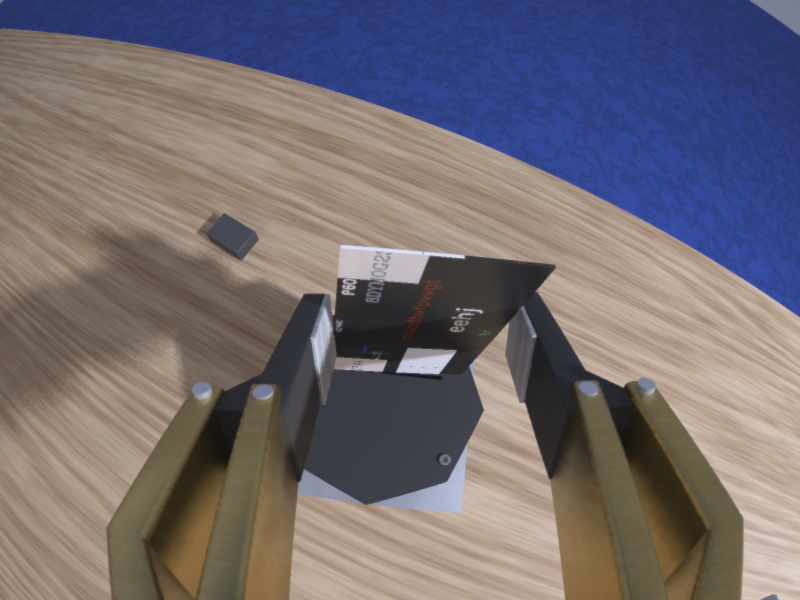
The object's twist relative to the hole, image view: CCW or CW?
CCW
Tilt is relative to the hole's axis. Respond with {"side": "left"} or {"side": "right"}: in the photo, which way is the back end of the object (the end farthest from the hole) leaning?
{"side": "right"}
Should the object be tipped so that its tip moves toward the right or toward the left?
Its tip should move toward the right.
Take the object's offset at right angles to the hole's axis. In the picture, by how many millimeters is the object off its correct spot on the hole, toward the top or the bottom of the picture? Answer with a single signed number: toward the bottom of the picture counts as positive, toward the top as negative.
+3 mm
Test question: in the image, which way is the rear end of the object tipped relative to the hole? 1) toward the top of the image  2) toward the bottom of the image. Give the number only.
1
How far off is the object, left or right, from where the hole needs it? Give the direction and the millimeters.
7 mm right
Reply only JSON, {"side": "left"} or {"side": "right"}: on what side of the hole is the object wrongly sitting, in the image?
{"side": "right"}
